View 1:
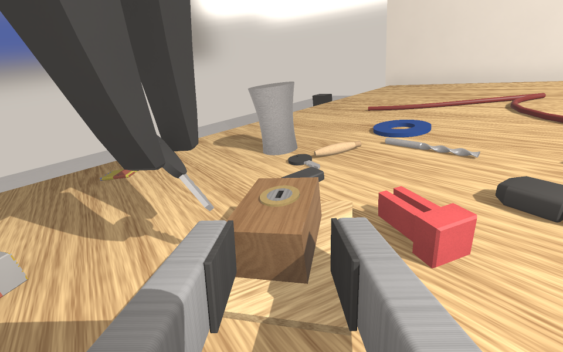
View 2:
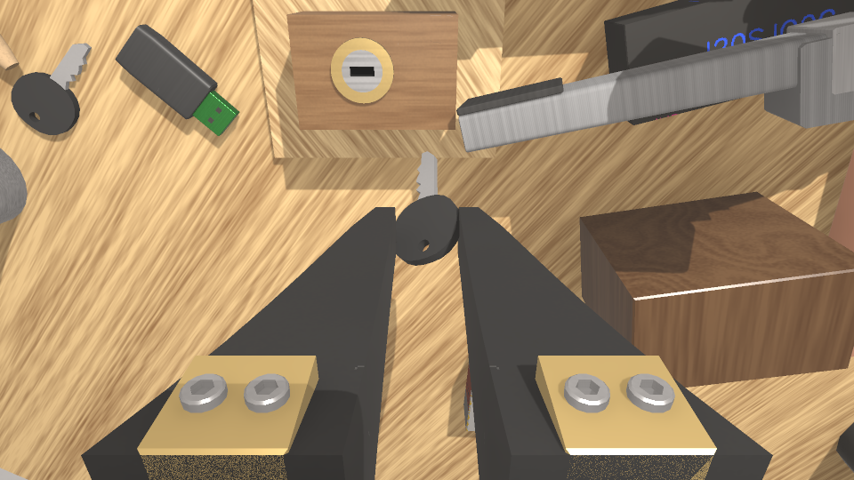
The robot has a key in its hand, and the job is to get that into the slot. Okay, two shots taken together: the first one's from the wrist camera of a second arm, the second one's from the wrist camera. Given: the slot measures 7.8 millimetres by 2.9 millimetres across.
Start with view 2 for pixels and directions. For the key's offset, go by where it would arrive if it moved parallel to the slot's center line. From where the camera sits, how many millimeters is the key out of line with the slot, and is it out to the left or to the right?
20 mm, to the right

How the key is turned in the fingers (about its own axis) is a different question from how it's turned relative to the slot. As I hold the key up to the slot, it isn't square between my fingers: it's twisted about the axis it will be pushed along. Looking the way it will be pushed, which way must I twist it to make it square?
Clockwise

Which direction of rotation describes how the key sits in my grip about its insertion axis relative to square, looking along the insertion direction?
Counterclockwise

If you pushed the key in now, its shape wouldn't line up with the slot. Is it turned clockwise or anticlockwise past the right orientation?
It's turned anticlockwise past it.

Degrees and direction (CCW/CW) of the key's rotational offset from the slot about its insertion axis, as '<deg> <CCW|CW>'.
30 CCW

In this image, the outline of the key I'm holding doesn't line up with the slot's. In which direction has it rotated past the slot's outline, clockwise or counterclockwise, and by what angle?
Counterclockwise, 30°.

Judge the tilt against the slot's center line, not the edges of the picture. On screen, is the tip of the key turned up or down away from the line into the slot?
up

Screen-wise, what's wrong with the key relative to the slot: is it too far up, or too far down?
It's too far down on the screen.
